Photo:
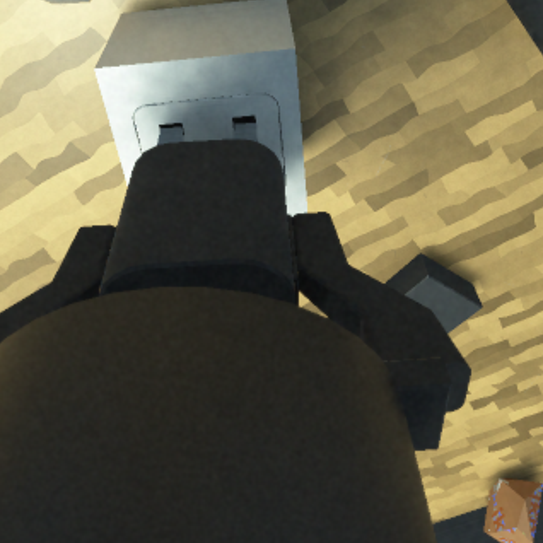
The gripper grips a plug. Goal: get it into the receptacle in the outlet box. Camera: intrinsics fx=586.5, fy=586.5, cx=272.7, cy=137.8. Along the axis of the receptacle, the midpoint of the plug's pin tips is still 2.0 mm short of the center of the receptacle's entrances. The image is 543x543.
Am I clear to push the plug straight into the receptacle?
No. Twist the plug 3° counterclockwise, as seen from its tail end. Then push it straight in.
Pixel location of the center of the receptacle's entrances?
[212, 152]
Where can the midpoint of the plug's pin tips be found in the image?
[212, 156]
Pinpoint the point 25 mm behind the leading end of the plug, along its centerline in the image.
[208, 208]
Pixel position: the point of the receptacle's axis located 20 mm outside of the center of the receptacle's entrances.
[209, 192]
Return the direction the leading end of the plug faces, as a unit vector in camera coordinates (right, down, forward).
[-0.04, -0.54, 0.84]
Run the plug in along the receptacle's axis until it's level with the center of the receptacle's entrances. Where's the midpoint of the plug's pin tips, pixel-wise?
[212, 153]
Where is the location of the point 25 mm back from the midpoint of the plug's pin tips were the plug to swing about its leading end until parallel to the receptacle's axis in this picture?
[208, 208]
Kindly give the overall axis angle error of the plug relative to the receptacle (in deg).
0°
